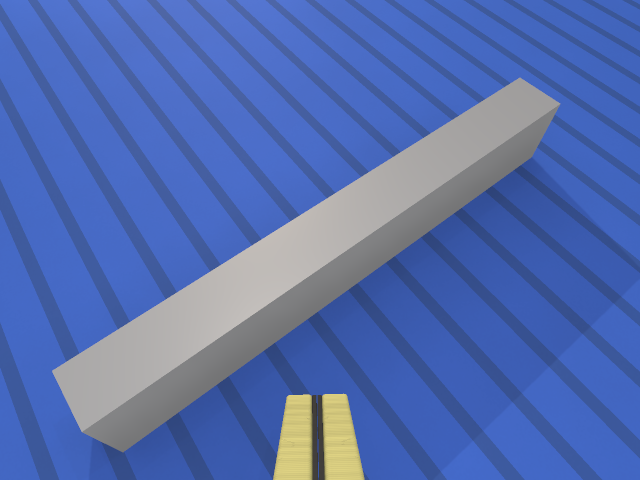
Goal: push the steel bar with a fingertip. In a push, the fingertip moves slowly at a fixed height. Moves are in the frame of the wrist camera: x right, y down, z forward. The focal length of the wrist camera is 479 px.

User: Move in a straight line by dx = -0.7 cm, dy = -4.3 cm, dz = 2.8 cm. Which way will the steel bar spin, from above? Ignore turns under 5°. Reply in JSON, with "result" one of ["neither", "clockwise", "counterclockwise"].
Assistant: {"result": "clockwise"}
